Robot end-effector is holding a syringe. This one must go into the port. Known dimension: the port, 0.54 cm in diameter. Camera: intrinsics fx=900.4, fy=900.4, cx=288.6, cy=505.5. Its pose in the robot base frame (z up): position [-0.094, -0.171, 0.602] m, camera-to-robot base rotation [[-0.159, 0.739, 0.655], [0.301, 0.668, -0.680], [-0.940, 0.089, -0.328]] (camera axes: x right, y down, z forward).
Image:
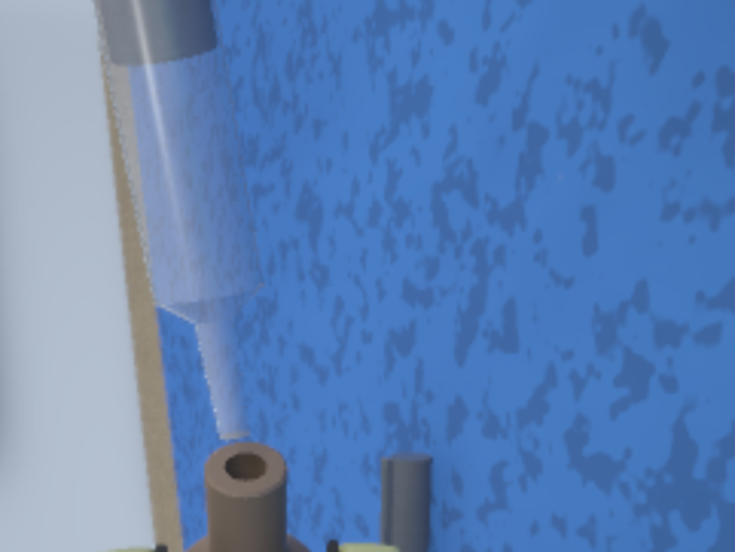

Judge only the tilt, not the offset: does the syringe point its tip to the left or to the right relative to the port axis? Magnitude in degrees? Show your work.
Tip at (235, 435)
30 mm back along its center line: (187, 177)
If it were straight, that would be at (228, 201)
The difference has a component of 43.1 px to the left
At about 9.53 px/mm, that's 43.1 / 9.53 = 4.5 mm
Its rear end leans asin(4.5 / 30) = 9° that way, so its tip points to the right
So: 9 deg right

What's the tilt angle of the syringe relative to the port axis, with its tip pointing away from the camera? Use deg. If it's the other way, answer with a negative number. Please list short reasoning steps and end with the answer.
If it were straight, the syringe would be seen about 50° from end-on
It's seen about 76° from end-on
Its rear end leans 76 - 50 = 26° further from the camera, so its tip points nearer to the camera
So: -26

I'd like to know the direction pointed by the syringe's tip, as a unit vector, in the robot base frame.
[0.88, 0.45, -0.17]

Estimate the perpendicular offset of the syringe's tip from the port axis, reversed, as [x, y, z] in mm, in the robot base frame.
[-0.2, 0.2, -1.2]

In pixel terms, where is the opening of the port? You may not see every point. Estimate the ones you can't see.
(245, 466)

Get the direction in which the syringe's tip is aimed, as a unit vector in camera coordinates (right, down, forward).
[0.16, 0.93, 0.33]

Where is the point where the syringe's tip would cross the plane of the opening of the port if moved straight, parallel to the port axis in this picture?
(236, 467)
